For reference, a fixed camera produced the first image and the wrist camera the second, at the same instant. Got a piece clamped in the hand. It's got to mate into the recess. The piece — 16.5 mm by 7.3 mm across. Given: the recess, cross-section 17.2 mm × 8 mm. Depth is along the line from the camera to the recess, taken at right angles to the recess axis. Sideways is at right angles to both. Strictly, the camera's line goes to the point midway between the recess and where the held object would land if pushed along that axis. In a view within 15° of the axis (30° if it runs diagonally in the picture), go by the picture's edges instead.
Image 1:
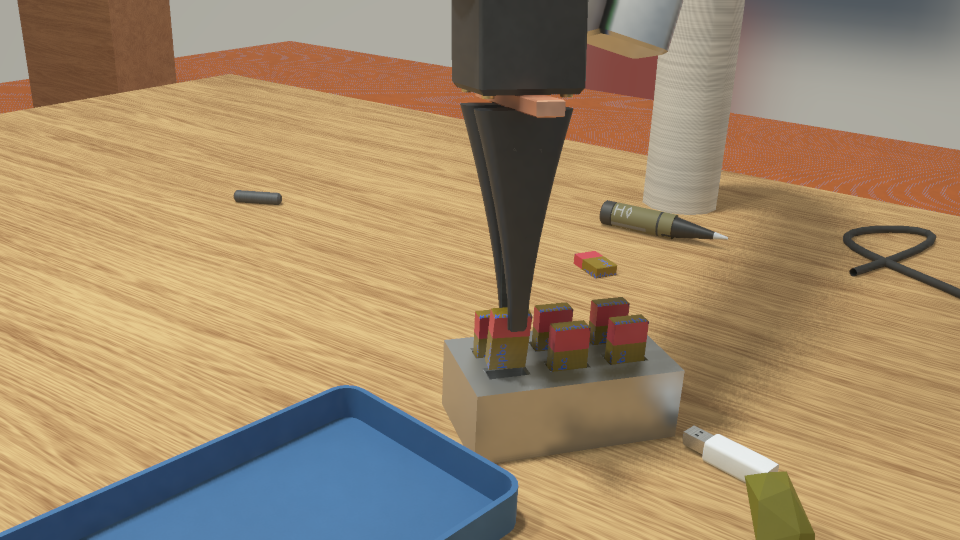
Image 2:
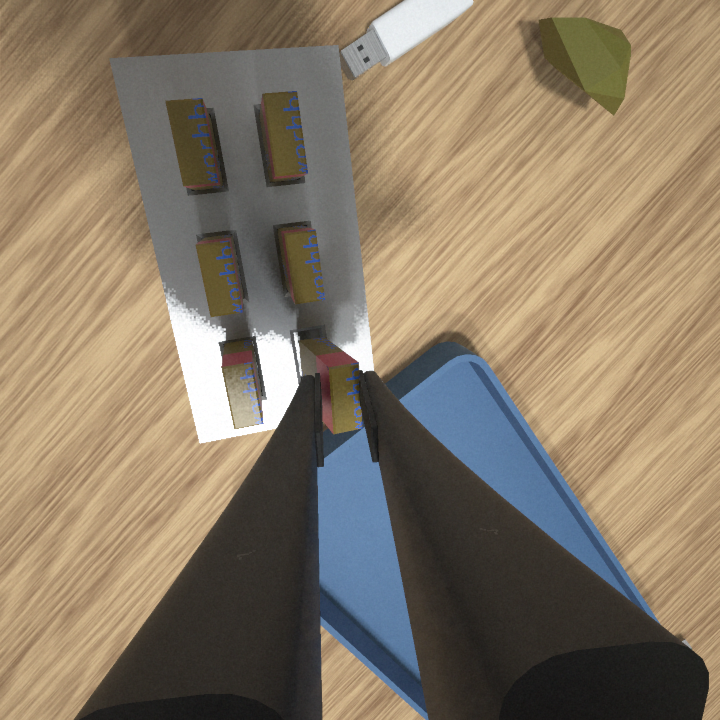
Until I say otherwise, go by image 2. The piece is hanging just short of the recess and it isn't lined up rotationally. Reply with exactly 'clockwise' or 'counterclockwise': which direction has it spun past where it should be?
clockwise
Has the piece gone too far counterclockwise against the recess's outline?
No
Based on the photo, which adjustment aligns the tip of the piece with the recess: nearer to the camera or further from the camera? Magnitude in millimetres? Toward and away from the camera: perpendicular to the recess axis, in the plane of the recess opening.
Nearer, 0.8 mm
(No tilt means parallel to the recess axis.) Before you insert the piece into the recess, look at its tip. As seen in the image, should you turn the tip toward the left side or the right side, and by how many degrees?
The right side, 9 degrees
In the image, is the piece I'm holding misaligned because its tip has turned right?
No
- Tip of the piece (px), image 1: (504, 364)
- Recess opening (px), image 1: (506, 371)
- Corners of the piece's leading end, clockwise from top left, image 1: (486, 361), (519, 358), (523, 367), (489, 369)
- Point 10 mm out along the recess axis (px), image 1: (507, 351)
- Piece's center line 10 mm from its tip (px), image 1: (507, 345)
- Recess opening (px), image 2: (312, 359)
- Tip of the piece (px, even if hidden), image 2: (313, 366)
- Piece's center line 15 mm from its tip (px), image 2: (329, 382)
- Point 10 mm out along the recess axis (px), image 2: (316, 370)
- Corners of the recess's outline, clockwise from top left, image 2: (293, 333), (321, 328), (329, 384), (302, 389)
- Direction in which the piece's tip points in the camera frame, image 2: [-0.37, -0.24, 0.90]
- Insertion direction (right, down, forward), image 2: [-0.22, -0.28, 0.94]
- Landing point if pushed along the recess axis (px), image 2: (311, 362)
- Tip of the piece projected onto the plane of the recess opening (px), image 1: (504, 371)
